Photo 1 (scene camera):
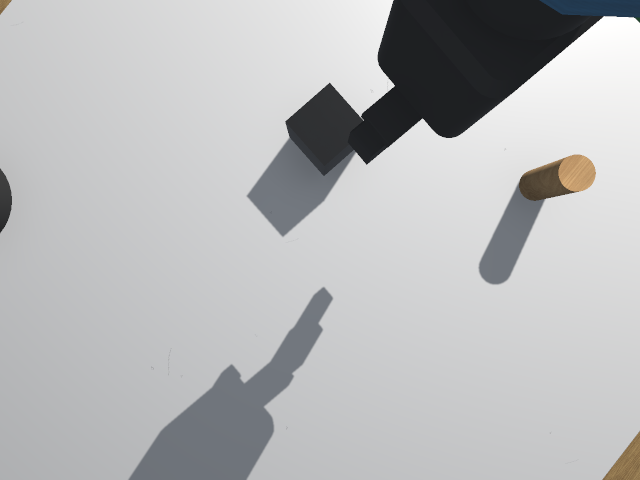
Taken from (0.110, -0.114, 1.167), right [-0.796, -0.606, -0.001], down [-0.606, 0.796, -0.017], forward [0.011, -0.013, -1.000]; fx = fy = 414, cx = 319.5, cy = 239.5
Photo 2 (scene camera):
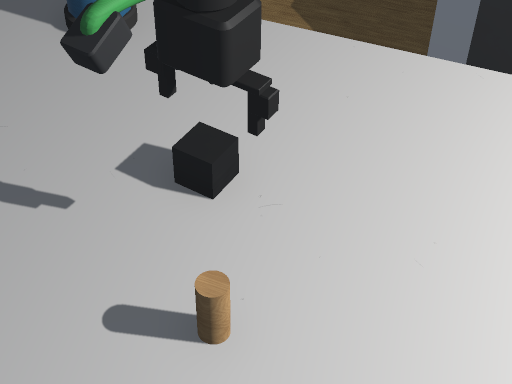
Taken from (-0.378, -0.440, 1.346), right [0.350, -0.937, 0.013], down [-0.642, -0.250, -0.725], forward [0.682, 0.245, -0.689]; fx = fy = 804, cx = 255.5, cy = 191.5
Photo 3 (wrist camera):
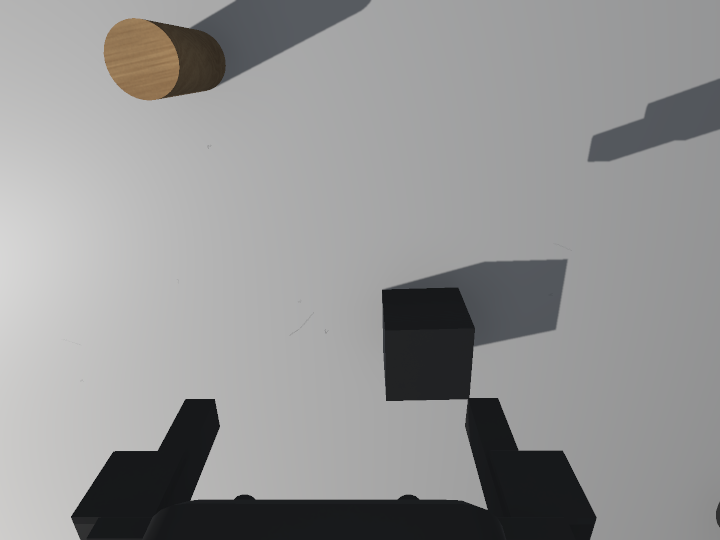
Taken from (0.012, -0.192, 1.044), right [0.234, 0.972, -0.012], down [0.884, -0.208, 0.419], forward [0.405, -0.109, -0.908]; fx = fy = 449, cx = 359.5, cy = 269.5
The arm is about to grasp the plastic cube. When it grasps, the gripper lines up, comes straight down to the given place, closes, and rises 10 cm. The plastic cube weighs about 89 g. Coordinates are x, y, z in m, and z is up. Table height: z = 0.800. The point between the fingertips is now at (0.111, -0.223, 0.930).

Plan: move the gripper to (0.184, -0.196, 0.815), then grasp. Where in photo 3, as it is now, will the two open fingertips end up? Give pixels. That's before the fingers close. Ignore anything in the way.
(356, 362) and (487, 361)

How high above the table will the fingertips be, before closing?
0.015 m

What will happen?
It's held firmly, and lifts cleanly.

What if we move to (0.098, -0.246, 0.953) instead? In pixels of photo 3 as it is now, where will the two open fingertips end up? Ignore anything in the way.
(96, 448) and (390, 447)

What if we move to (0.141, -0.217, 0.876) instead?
(287, 376) and (463, 376)

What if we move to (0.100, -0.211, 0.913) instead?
(253, 349) and (486, 348)

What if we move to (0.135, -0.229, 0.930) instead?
(227, 464) and (459, 464)
